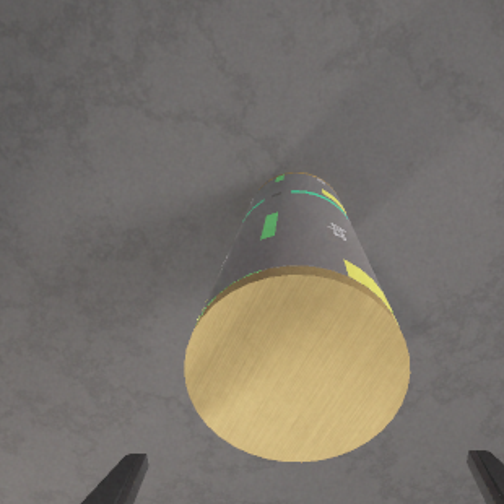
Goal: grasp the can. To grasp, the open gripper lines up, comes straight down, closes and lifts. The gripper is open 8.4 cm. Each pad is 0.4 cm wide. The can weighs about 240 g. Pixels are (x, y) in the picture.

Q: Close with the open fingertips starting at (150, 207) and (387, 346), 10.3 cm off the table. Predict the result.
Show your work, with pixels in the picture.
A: Way in: clear.
The fingers overlap it by 3.1 cm from their tips.
Width at the pads: 5.4 cm
Once gripped, the pads press on it about 10° from head-on.
Weight: about 240 g
Center of mass: (296, 266), 0.5 cm horizontally from the middle of where it's gripped
The pads can hold that.
Answer: It's held firmly, and lifts cleanly.
